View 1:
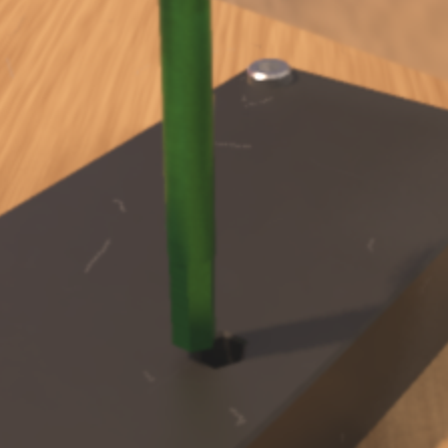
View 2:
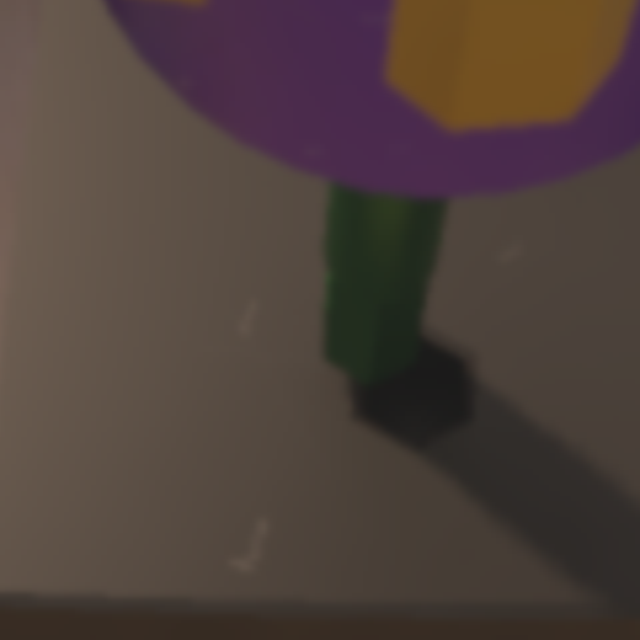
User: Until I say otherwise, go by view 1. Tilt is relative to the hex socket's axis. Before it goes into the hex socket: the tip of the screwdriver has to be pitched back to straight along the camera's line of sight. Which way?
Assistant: Away from the lens
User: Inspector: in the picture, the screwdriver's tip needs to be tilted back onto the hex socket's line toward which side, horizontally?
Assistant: Right
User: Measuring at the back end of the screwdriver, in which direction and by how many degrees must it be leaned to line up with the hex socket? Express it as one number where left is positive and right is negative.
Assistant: +2°
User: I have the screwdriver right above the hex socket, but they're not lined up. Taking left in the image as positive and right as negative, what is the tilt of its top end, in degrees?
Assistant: -2°
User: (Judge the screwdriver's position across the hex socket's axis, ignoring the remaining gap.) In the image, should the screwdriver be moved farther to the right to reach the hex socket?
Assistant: Yes
